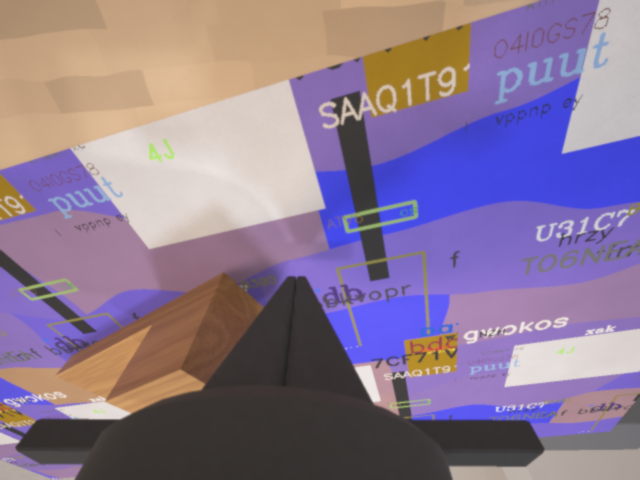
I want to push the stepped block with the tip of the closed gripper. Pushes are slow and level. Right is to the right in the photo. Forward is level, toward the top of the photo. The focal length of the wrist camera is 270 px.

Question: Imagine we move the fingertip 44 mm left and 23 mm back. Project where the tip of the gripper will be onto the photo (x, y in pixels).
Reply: (195, 323)

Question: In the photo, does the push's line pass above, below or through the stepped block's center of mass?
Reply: Above it

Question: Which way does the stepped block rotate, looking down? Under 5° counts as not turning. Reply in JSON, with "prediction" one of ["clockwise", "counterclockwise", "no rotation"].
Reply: {"prediction": "counterclockwise"}
